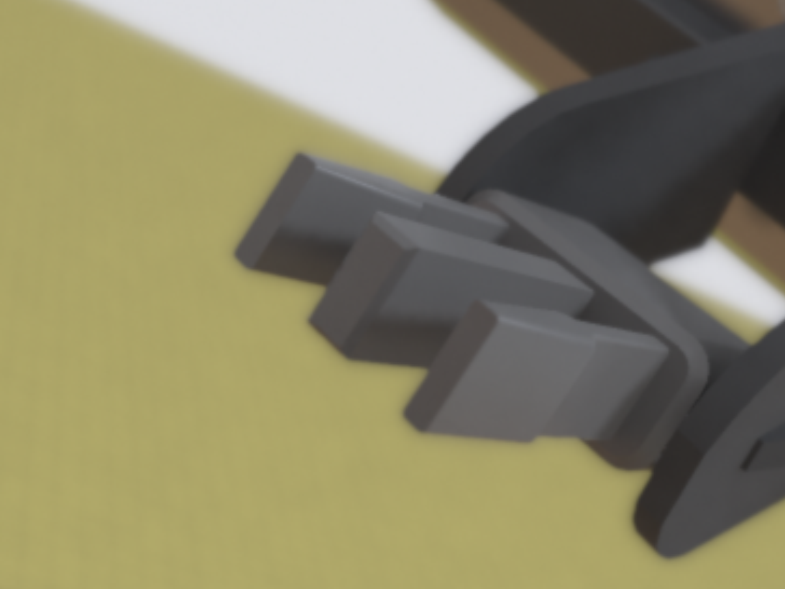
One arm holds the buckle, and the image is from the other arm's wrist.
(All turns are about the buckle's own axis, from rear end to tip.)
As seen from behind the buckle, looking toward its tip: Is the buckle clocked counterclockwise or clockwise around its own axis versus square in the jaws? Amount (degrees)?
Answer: 4° clockwise

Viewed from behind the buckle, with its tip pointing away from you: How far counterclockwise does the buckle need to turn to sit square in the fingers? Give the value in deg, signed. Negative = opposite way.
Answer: 4

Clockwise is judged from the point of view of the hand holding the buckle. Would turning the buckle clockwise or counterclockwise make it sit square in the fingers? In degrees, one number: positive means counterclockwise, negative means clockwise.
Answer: 4

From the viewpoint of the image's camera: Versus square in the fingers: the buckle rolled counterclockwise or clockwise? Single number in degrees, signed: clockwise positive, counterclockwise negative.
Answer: -4
